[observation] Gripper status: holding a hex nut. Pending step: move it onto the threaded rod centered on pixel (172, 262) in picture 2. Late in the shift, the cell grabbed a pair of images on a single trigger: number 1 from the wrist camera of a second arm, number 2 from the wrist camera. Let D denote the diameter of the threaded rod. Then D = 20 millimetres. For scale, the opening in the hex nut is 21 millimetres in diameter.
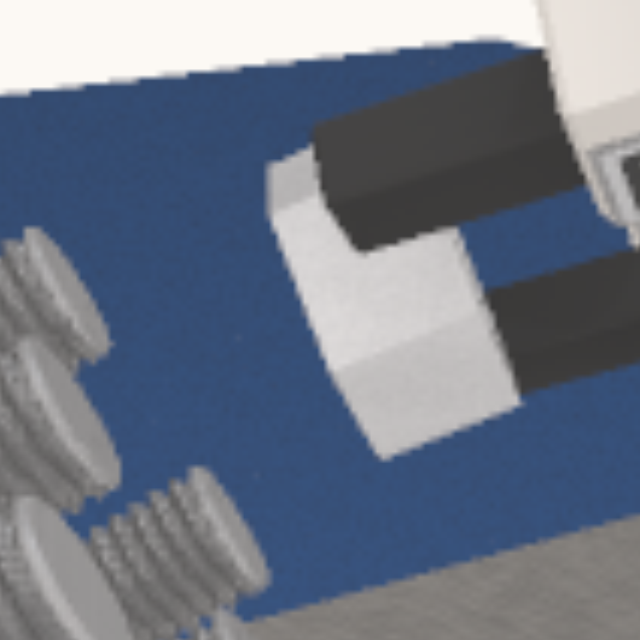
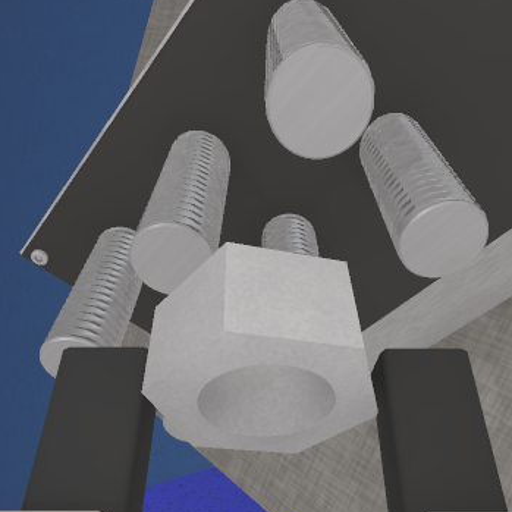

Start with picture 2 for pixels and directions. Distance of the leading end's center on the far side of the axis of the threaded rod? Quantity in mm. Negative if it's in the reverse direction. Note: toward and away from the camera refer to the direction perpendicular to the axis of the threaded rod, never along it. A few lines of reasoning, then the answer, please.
Picture 2: leading end at (263, 320), threaded rod at (172, 262)
Picture 1: leading end at (322, 313), threaded rod at (77, 409)
Let g be the gap along the axis, d the offset away from picture 2's camera, and s the offset to the right in picture 2
s ≈ 19.4 mm
In picture 2 it looks 4.9 mm out along the axis: 0.57 g + 0.81 d - 0.13 s = 4.9
In picture 1 it looks 29.9 mm out along the axis: 0.98 g - 0.12 d + 0.14 s = 29.9
Solving: g = 26.6 mm, d = -9.5 mm
Answer: -9.5
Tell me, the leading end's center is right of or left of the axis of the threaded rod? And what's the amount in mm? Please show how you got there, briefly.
Leading end at (263, 320), threaded rod at (172, 262)
Gap along the axis ≈ 26.5 mm
Pushed straight on, it lands at (264, 242)
Its miss has a component of 88.3 px right
Scale that way ≈ 4.55 px/mm
Offset = 88.3 / 4.55 = 19.4 mm
Answer: Right, 19.4 mm
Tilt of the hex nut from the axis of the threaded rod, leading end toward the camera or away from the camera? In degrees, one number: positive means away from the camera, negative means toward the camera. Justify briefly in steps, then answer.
Leading end at (263, 320)
10 mm back along its center line: (265, 366)
If it were straight, that would be at (263, 360)
The difference has a component of 6.4 px away from the camera
At about 4.46 px/mm, that's 6.4 / 4.46 = 1.4 mm
Its tail end leans asin(1.4 / 10) = 8° that way, so its leading end points toward the camera
Answer: -8
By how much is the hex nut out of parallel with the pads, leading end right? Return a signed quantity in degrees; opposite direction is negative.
-2
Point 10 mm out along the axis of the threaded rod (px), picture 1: (155, 361)
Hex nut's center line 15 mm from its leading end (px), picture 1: (446, 260)
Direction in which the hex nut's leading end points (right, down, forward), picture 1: [-0.89, 0.35, 0.29]
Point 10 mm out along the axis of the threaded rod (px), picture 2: (164, 289)
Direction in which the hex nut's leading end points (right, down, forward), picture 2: [-0.04, -0.78, 0.63]
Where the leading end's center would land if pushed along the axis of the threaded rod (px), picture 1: (128, 431)
